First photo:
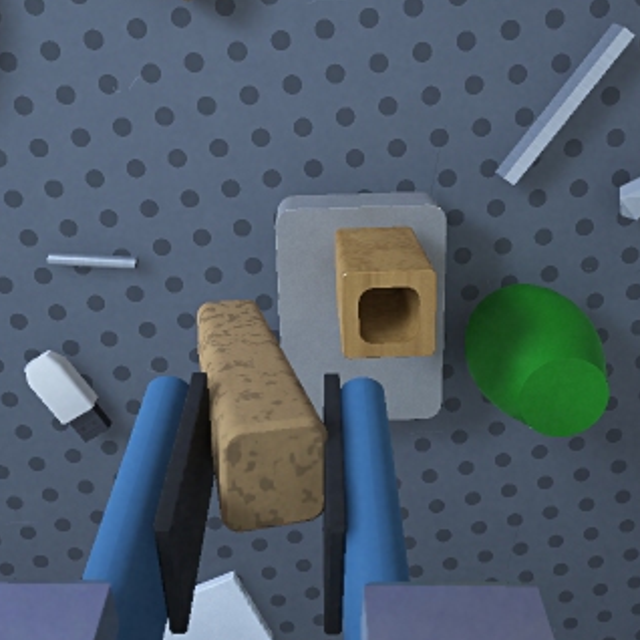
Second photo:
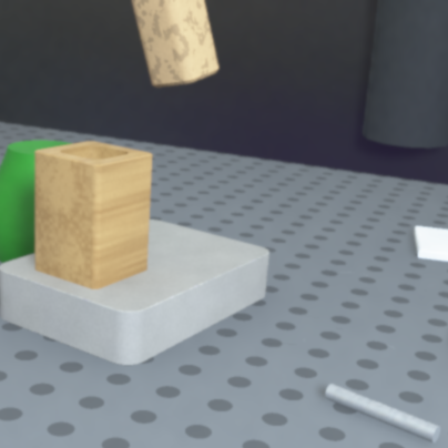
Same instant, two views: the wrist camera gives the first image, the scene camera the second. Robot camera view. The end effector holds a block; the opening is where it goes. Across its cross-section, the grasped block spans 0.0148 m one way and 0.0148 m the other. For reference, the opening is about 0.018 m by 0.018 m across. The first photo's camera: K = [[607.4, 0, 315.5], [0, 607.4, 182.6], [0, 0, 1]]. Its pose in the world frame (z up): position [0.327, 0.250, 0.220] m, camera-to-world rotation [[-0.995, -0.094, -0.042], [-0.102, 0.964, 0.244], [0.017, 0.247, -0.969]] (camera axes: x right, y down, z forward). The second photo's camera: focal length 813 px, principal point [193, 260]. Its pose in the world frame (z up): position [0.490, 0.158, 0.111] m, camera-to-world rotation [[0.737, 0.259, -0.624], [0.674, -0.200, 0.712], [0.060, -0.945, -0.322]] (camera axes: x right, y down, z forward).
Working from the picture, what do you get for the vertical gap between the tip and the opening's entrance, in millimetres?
28.4 mm

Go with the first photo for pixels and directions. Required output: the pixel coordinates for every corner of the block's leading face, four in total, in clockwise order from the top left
[200, 305], [255, 301], [256, 353], [202, 358]

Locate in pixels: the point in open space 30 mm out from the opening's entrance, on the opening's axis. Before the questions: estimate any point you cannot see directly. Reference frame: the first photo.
[405, 371]

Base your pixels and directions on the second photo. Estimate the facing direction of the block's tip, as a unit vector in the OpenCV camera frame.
[0.23, 0.92, 0.33]

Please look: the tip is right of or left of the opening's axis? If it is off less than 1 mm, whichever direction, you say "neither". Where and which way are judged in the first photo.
Left

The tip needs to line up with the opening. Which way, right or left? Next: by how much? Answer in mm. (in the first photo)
Right, 42.8 mm

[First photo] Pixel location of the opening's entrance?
[389, 315]

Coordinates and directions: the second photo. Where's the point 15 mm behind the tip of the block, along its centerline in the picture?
[173, 23]

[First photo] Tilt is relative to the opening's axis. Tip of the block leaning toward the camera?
No

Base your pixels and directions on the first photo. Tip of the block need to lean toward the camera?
Yes

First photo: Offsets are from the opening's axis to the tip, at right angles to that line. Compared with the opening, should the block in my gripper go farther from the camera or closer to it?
It should go farther from the camera.

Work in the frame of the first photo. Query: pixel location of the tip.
[228, 329]

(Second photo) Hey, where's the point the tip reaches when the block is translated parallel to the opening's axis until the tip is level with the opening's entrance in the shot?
[180, 182]

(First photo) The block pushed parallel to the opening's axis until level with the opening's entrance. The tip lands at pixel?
[240, 282]

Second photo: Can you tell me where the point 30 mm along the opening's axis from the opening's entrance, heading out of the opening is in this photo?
[96, 56]

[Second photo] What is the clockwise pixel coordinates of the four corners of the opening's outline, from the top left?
[54, 151], [92, 144], [133, 153], [96, 160]

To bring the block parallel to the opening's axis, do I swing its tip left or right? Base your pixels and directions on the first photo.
Right

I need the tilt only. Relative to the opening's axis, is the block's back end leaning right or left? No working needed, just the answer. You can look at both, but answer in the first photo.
Right

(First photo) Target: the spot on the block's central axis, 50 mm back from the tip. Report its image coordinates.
[257, 419]

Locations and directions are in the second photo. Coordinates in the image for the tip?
[186, 79]

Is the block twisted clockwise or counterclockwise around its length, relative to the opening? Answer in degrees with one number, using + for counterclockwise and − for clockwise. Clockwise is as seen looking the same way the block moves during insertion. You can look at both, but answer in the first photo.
-2

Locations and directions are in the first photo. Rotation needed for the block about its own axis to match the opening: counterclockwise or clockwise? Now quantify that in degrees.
Counterclockwise, 2 degrees

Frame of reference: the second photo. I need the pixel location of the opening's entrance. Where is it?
[94, 152]

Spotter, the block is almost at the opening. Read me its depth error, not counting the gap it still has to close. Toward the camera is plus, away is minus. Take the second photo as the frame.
+36.1 mm

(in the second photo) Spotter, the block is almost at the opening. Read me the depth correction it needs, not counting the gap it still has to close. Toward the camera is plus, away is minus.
-36.1 mm
